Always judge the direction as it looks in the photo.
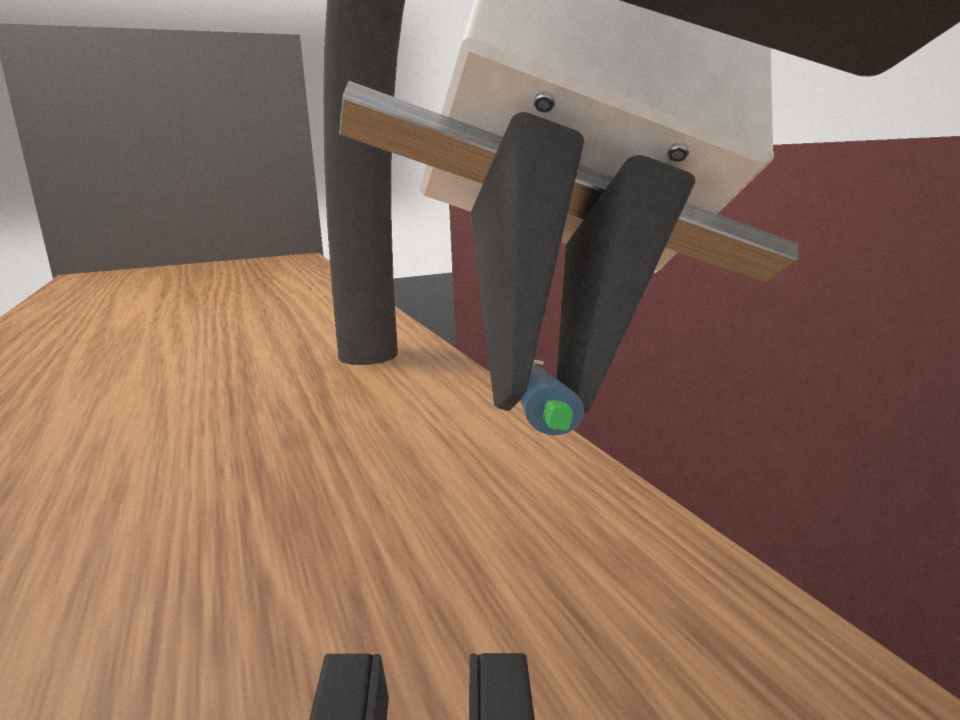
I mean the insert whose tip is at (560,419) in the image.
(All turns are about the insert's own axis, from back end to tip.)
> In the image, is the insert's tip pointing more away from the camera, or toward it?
toward
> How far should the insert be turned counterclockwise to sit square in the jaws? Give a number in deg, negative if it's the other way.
-8
